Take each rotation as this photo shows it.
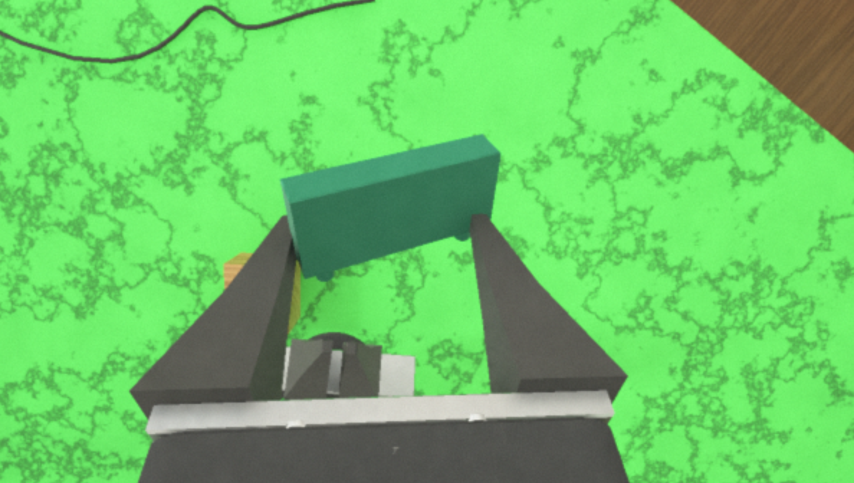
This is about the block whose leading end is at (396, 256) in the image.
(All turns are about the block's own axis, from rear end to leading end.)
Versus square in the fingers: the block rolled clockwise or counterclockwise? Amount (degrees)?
21 degrees counterclockwise
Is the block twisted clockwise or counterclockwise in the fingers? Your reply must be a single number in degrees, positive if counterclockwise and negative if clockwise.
21
